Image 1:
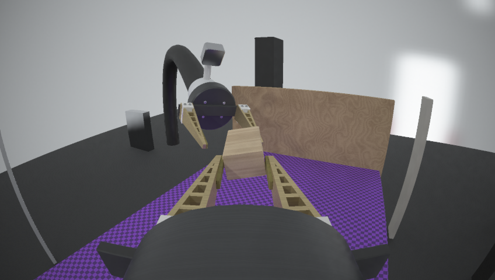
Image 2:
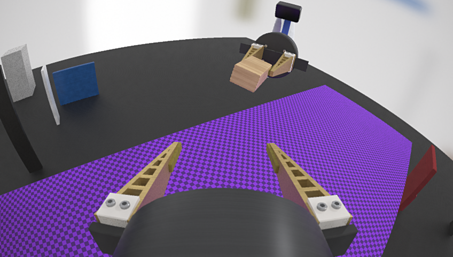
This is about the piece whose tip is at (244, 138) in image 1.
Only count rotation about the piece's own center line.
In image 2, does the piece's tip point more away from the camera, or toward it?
toward

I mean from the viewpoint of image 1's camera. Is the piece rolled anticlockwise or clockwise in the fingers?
anticlockwise

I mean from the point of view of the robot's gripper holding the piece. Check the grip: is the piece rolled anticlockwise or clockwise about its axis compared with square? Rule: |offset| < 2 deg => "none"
anticlockwise

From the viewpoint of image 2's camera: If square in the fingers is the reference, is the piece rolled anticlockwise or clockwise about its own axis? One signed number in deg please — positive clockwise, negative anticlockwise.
9
